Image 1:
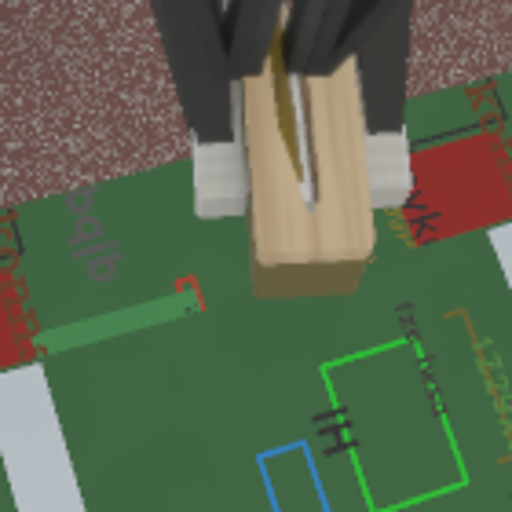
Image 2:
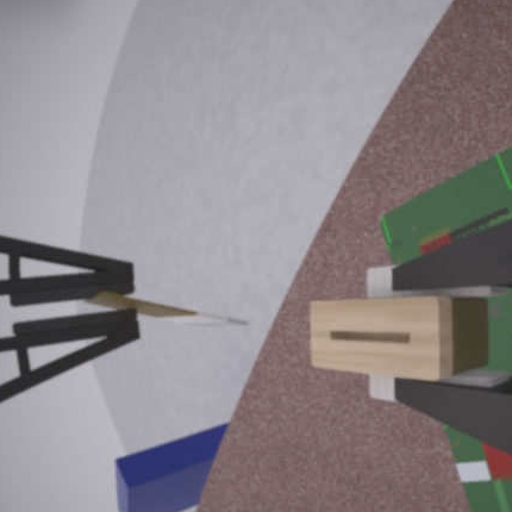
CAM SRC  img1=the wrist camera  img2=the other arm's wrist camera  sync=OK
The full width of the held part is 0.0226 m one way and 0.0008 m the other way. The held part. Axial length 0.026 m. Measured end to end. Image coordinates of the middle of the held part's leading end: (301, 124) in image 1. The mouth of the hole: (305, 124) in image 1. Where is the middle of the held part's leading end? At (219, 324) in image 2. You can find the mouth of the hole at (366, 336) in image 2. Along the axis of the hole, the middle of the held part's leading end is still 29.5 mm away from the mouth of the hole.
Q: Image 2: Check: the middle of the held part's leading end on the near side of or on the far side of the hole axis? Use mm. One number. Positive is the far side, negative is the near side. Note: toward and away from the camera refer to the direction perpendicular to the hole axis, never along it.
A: 12.5
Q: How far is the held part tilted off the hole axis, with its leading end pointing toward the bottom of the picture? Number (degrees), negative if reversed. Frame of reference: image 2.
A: 11
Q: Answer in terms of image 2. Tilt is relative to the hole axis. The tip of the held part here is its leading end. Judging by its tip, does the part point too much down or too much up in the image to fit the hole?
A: down
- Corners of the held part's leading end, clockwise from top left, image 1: (287, 43), (293, 42), (314, 209), (308, 210)
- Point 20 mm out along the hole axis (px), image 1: (315, 63)
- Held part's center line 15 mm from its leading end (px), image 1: (283, 72)
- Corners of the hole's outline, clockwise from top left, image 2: (329, 330), (409, 332), (409, 343), (329, 339)
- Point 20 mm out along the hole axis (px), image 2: (294, 343)
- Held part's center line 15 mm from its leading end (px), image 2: (149, 310)
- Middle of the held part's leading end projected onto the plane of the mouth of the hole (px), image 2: (327, 319)
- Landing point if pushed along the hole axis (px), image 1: (287, 209)
